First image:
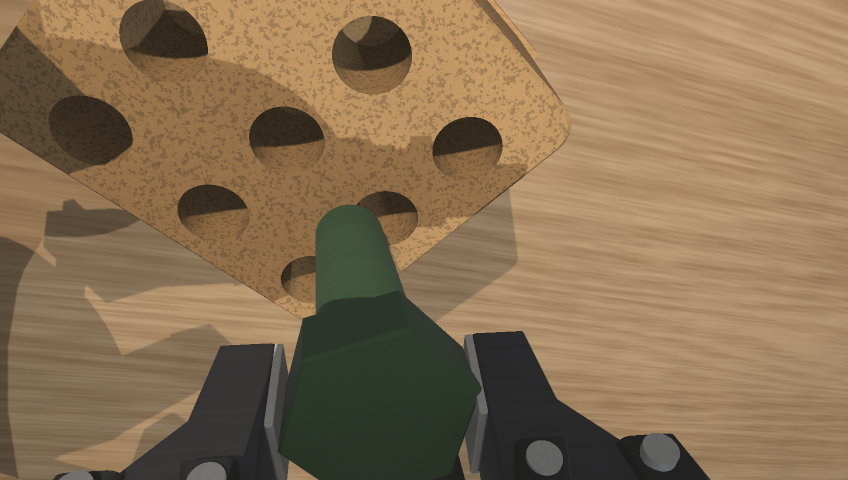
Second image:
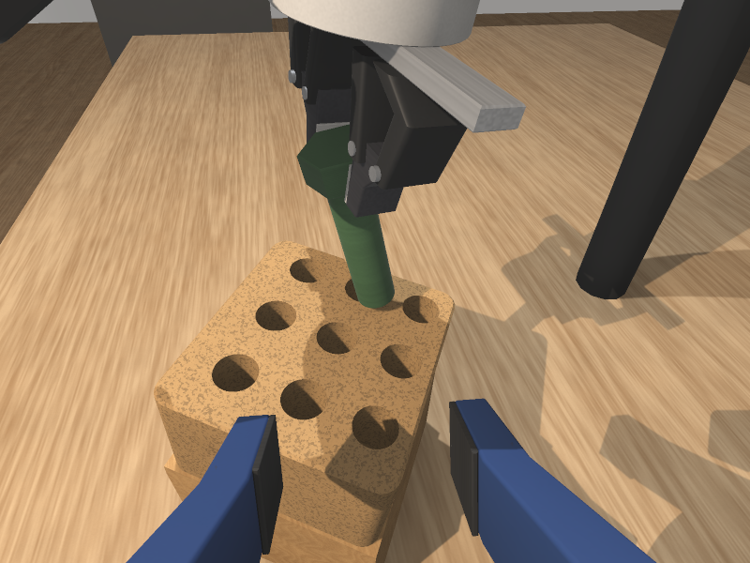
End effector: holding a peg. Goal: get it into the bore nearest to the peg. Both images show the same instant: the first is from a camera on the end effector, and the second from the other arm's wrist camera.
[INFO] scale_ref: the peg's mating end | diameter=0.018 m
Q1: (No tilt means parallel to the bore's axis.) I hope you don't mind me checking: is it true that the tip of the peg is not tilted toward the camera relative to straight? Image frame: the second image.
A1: Yes
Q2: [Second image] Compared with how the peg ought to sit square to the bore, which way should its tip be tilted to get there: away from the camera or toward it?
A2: Toward it
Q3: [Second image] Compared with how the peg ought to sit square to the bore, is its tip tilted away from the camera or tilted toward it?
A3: Away from the camera
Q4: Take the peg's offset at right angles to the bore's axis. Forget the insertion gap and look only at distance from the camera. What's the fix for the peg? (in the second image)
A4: Move it away from the camera.
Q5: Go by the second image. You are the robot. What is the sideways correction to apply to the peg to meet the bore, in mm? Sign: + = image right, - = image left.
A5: -7.0 mm
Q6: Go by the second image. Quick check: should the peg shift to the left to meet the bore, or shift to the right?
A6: It should shift to the left.
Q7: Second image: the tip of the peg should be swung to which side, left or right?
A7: left
